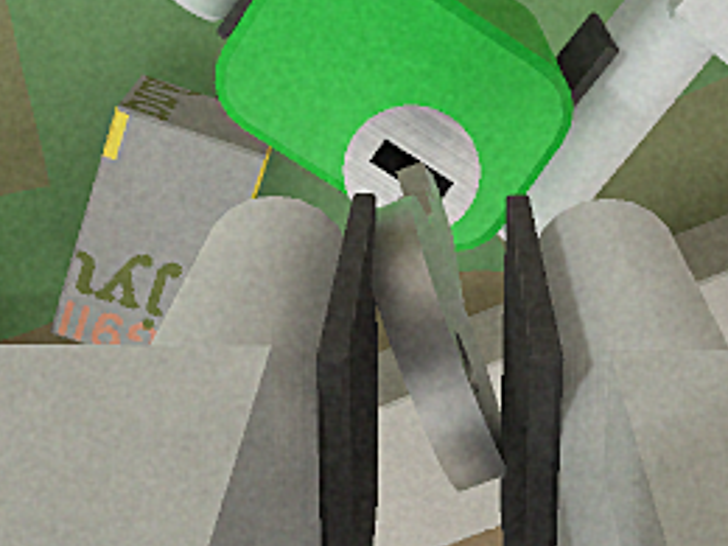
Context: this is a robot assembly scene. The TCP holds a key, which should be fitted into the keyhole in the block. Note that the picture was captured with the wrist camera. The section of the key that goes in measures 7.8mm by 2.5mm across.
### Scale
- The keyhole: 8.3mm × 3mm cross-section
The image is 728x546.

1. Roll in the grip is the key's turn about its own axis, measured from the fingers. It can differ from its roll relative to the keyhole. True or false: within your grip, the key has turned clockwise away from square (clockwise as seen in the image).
False
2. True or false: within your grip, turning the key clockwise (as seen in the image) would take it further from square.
False
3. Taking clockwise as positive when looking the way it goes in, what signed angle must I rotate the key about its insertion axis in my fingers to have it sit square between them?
21°
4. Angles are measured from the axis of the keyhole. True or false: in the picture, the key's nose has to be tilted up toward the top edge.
True
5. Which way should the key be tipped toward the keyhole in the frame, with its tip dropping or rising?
rising
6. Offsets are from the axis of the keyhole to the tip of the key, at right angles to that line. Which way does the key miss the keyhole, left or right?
right
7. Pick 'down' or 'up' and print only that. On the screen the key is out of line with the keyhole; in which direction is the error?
up
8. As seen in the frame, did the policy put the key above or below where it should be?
Above
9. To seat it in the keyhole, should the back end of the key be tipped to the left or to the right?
left
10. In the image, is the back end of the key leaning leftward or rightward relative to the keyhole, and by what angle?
Rightward, 2°
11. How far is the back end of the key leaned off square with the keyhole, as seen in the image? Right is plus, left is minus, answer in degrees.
2°
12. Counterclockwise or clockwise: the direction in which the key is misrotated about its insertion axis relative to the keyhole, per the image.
clockwise
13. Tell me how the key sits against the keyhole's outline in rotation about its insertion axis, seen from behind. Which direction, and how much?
Clockwise, 35 degrees
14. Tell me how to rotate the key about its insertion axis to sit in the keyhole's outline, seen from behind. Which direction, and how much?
Counterclockwise, 35 degrees
